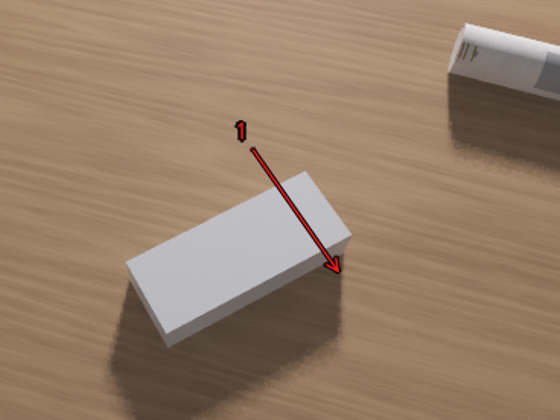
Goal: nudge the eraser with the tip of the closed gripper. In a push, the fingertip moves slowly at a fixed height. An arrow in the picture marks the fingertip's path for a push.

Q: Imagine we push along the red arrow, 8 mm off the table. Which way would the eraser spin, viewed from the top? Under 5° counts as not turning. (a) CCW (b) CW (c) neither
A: b
